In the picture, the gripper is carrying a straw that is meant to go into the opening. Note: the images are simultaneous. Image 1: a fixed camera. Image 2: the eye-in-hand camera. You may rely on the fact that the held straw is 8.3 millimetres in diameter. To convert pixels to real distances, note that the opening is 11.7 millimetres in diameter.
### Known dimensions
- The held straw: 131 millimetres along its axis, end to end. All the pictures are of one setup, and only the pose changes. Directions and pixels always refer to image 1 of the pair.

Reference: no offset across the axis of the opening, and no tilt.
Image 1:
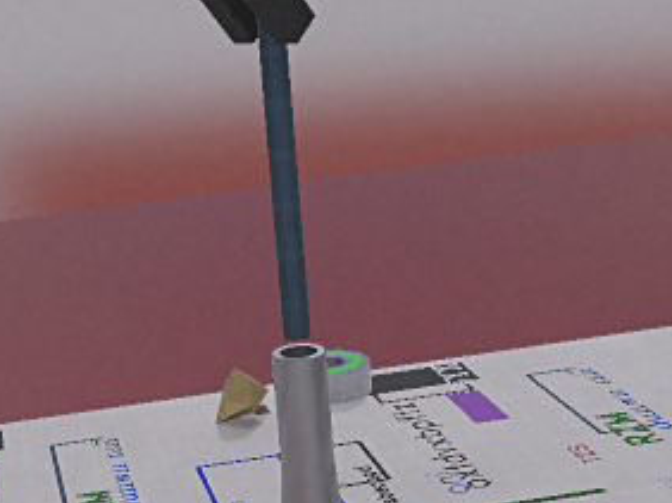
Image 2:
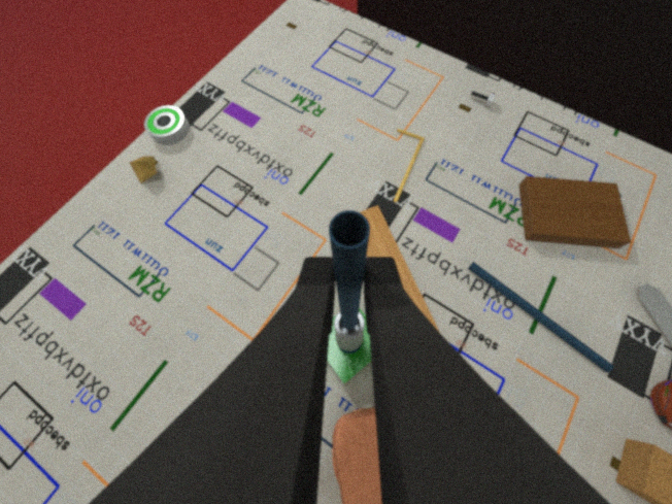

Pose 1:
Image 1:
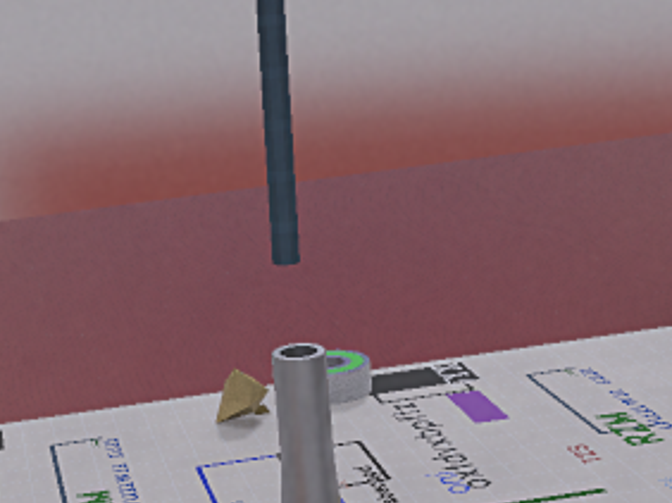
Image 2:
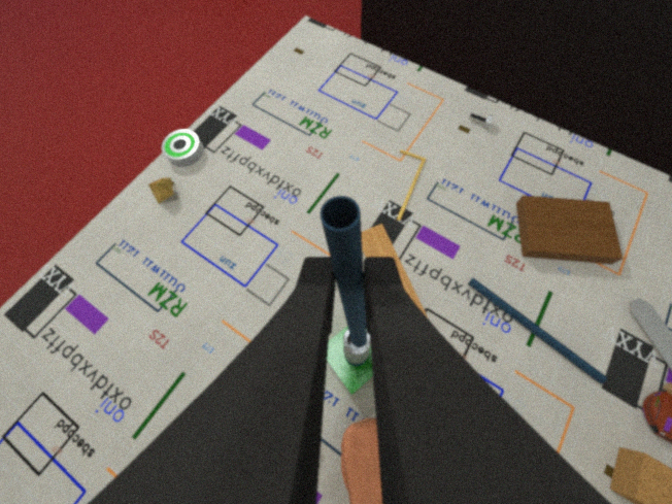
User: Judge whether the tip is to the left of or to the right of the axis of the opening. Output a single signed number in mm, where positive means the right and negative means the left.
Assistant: -1.5
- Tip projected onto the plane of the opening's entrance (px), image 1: (294, 354)
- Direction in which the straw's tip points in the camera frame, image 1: [0.08, 0.98, 0.16]

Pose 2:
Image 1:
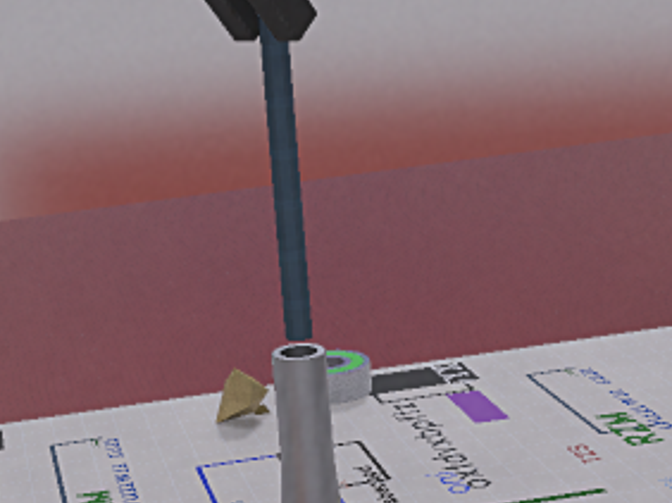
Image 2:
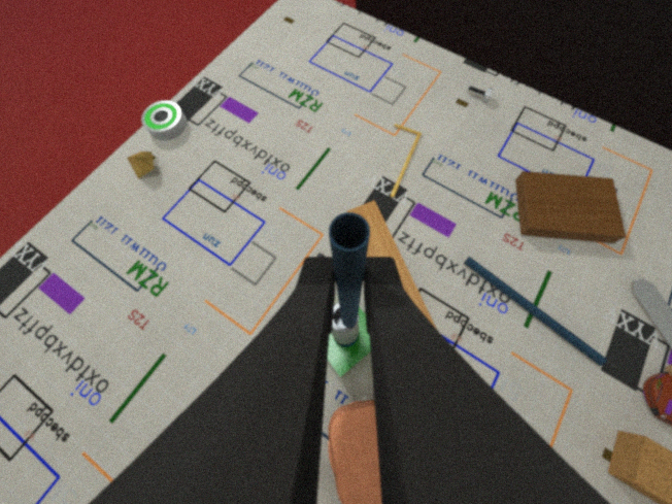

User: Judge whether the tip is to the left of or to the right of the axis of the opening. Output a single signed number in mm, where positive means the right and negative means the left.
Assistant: 0.5
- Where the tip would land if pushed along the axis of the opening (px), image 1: (300, 355)
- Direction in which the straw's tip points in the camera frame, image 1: [0.10, 0.96, 0.24]

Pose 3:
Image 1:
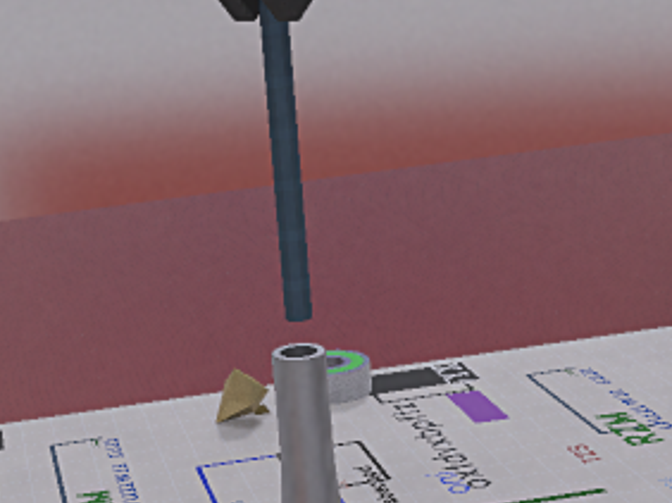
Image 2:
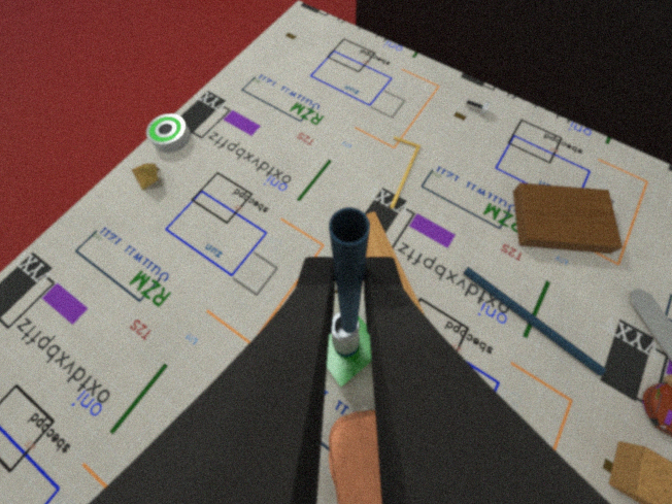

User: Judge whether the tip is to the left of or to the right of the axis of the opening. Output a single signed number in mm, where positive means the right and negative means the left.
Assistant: 1.0
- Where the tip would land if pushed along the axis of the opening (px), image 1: (302, 354)
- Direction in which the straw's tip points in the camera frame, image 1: [0.10, 0.96, 0.24]
